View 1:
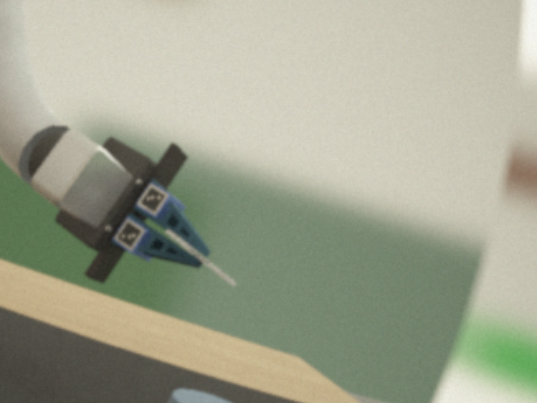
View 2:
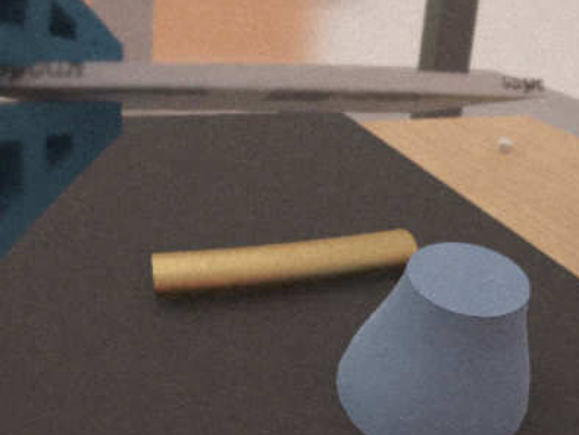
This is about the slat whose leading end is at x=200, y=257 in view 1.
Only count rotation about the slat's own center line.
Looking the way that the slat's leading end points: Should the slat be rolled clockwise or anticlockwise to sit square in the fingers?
clockwise
